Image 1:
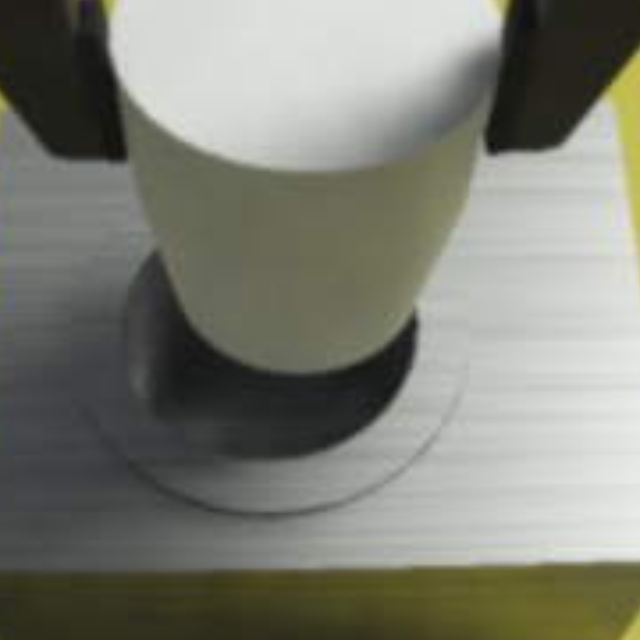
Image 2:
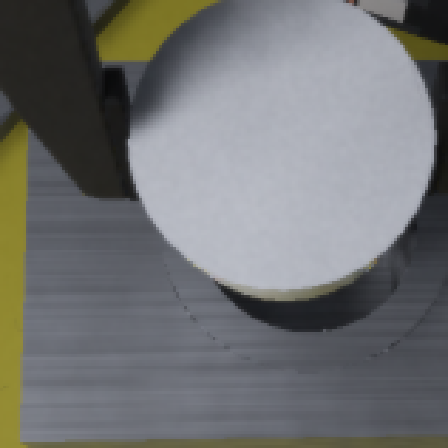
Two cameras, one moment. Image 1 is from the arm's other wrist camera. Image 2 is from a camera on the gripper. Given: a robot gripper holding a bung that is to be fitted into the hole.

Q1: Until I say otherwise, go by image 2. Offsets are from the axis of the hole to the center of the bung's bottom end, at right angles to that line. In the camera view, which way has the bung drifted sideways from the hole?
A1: To the left

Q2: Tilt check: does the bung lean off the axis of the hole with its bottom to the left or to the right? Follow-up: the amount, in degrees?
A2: 1 degree right

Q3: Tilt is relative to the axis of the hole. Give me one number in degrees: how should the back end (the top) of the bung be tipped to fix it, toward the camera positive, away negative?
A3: -8°

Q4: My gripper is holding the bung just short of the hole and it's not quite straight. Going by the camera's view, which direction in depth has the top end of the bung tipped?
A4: Toward the camera
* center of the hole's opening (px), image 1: [269, 323]
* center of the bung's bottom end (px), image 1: [297, 272]
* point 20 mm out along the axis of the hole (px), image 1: [264, 215]
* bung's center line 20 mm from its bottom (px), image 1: [303, 125]
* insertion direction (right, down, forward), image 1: [-0.03, 0.44, 0.90]
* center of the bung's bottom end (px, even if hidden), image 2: [287, 202]
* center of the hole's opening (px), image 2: [307, 226]
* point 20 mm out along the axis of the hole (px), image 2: [312, 172]
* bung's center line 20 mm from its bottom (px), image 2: [284, 164]
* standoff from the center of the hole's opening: 9.9 mm
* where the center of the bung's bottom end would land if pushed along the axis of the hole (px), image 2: [286, 226]
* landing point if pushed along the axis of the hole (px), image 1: [298, 322]
